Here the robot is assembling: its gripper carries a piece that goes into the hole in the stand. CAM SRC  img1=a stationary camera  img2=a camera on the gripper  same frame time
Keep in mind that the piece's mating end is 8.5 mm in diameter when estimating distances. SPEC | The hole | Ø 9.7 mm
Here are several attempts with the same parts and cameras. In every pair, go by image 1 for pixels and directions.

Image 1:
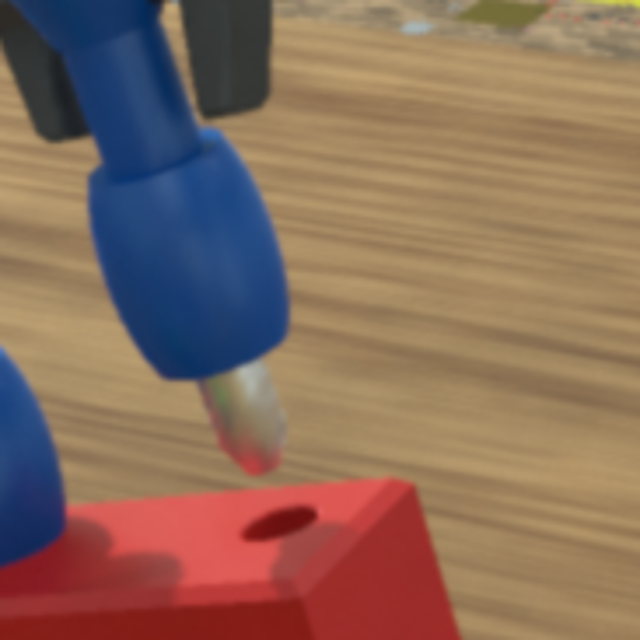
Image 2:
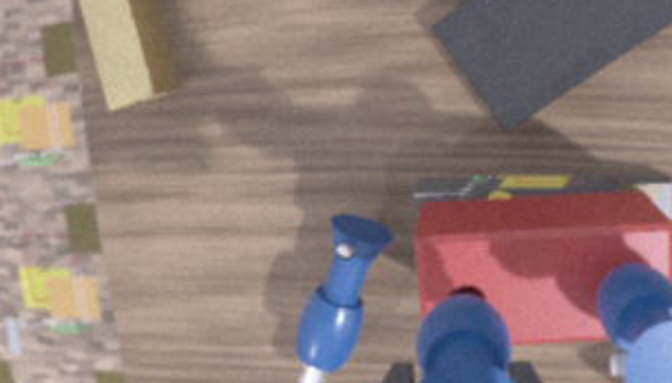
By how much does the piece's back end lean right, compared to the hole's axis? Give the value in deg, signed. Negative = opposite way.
-2
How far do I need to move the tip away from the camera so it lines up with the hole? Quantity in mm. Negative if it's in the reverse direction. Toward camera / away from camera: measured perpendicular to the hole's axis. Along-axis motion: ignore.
+1.5
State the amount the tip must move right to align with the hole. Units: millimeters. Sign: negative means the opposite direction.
-0.3
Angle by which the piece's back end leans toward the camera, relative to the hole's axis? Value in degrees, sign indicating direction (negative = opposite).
+2

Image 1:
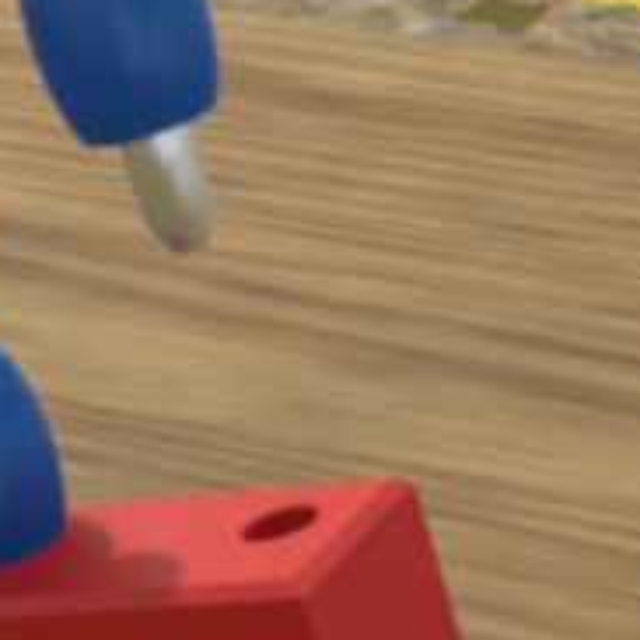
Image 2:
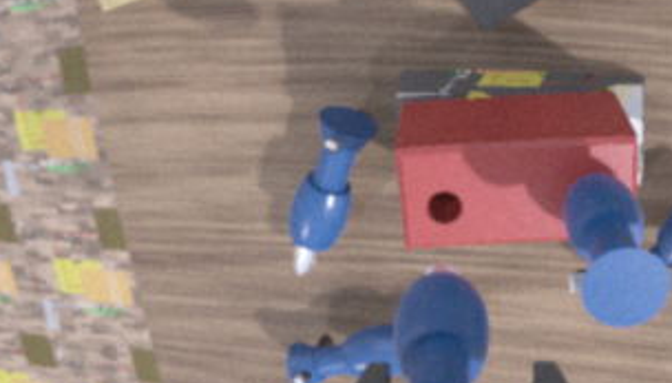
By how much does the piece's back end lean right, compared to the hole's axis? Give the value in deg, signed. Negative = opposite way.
0
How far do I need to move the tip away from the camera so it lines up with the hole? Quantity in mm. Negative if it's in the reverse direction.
0.0
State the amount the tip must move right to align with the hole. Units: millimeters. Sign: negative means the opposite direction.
0.0
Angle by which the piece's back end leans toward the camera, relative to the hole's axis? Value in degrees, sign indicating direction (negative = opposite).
0

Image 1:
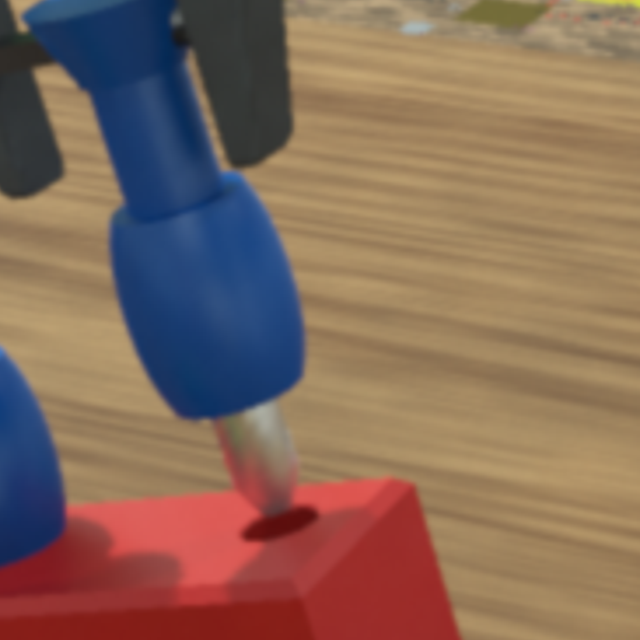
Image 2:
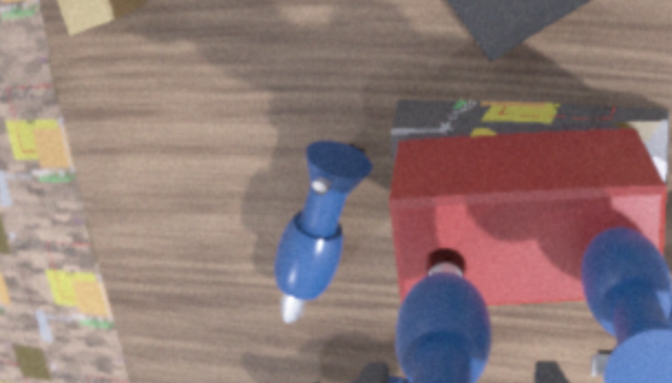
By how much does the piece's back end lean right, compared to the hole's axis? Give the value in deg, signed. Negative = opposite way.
0
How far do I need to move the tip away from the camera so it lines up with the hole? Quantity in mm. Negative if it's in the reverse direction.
-0.2
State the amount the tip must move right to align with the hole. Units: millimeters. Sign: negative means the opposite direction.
-0.2
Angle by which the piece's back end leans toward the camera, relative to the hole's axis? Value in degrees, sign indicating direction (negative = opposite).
0

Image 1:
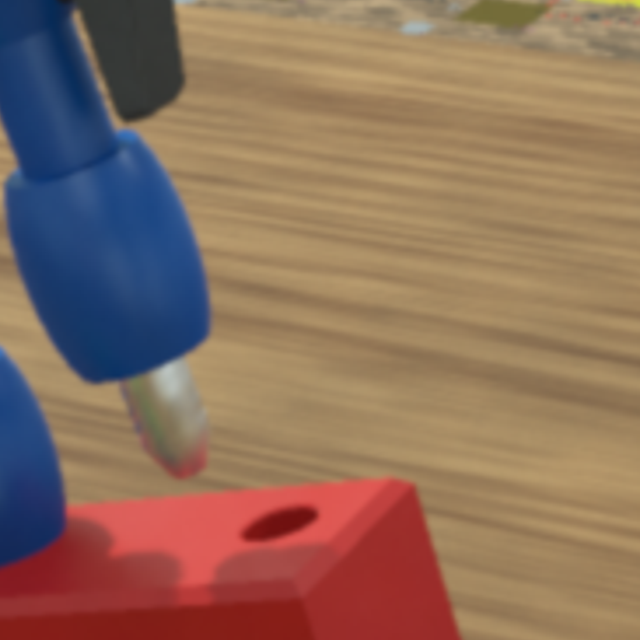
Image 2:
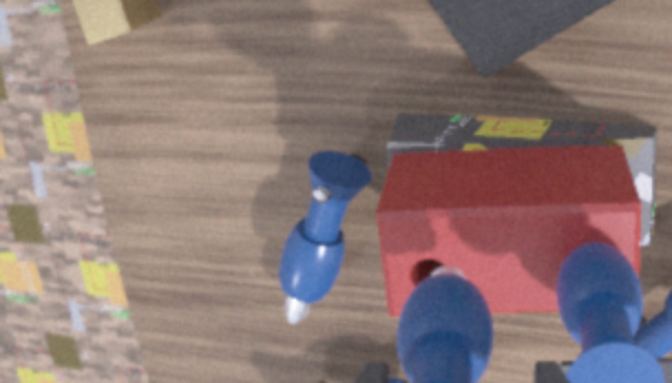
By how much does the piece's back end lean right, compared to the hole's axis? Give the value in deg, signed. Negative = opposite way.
-2
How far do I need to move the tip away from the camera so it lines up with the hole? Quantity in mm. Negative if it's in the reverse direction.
+1.6
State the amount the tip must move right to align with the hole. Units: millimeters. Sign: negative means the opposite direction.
+8.2
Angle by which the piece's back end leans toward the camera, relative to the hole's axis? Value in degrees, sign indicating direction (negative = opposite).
0
